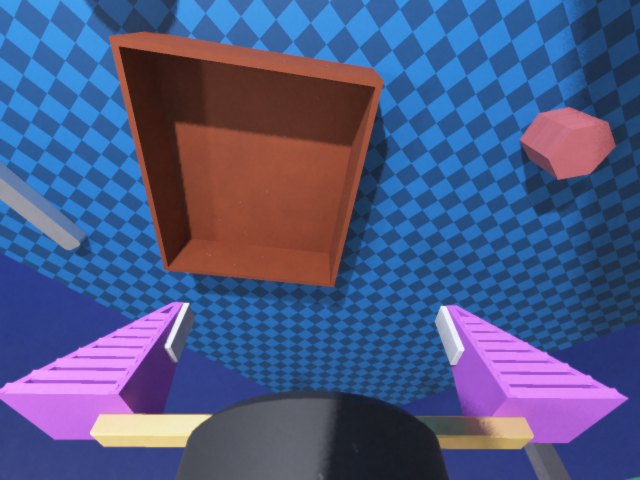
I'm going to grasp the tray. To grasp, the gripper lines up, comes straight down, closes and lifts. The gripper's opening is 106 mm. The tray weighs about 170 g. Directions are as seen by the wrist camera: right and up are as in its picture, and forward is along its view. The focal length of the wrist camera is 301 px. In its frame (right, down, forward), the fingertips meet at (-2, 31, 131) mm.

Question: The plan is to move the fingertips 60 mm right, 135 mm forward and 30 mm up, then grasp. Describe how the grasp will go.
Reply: It's held firmly, and lifts cleanly.

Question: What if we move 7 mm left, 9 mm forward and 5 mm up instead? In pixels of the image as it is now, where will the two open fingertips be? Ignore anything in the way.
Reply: (185, 294) and (415, 297)

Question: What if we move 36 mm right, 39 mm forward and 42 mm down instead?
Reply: (286, 369) and (474, 371)

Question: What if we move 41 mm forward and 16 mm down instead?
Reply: (223, 321) and (409, 323)

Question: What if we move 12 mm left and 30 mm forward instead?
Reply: (194, 297) and (393, 299)
